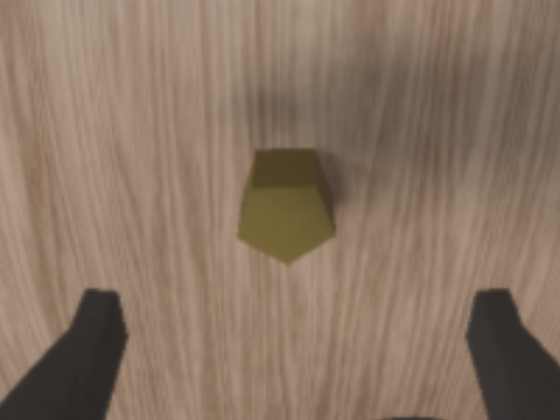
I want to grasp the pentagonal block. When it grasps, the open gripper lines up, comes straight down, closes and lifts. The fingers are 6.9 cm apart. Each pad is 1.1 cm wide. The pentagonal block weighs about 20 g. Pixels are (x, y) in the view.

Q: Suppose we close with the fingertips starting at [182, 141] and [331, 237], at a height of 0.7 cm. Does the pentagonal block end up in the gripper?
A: Yes.
